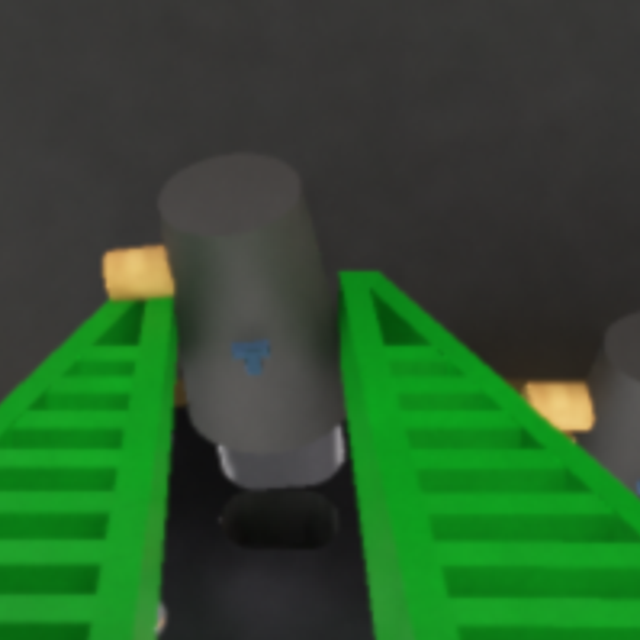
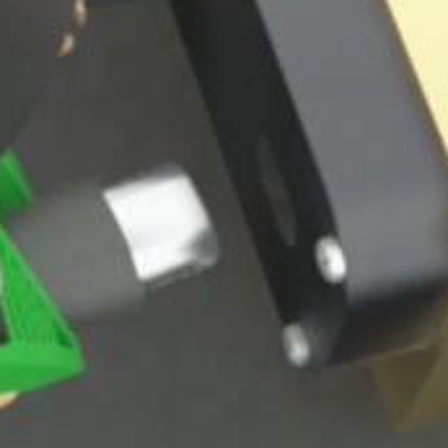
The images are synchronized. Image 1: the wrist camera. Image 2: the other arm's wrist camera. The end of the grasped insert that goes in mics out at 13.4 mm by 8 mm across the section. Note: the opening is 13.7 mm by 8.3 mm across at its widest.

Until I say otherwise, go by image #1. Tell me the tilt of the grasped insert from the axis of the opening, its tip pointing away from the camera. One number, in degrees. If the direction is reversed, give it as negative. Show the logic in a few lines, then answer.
If it were straight, the grasped insert would be seen about 38° from end-on
It's seen about 37° from end-on
Its back end leans 38 - 37 = 1° toward the camera, so its tip points away from the camera
=> 1

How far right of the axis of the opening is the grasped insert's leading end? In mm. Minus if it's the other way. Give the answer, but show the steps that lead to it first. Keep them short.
Tip at [283, 459], opening at [280, 519]
Gap along the axis ≈ 9.9 mm
Pushed straight in, it lands at [281, 512]
Its miss has a component of 1.3 px right
Scale that way ≈ 8.64 px/mm
Offset = 1.3 / 8.64 = 0.2 mm
=> 0.2

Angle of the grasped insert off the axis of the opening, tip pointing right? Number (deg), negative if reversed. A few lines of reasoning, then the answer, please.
Tip at [283, 459]
30 mm back along its center line: [244, 271]
If it were straight, that would be at [290, 263]
The difference has a component of 45.2 px left
At about 10.56 px/mm, that's 45.2 / 10.56 = 4.3 mm
Its back end leans asin(4.3 / 30) = 8° that way, so its tip points right
=> 8

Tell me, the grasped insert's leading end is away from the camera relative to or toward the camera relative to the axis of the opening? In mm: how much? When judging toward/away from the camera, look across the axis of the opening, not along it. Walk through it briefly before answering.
Image #1: tip at [283, 459], opening at [280, 519]
Image #2: tip at [194, 212], opening at [276, 190]
Let g be the gap along the axis, d the offset away from image #1's camera, and s the offset to the right in image #1
s ≈ 0.2 mm
In image #1 it looks 6.6 mm out along the axis: 0.58 g + 0.82 d = 6.6
In image #2 it looks 9.9 mm out along the axis: 0.97 g + 0.24 d + 0.09 s = 9.9
Solving: g = 9.9 mm, d = 1.0 mm
=> away, 1.0 mm
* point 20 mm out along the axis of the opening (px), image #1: [283, 408]
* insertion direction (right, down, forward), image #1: [0.03, 0.70, 0.71]
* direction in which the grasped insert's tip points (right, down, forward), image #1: [0.18, 0.68, 0.71]
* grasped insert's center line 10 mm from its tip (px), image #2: [118, 241]
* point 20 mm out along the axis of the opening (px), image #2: [114, 229]
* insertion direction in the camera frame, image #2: [0.97, -0.23, 0.10]
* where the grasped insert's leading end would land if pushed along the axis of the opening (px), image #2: [274, 193]
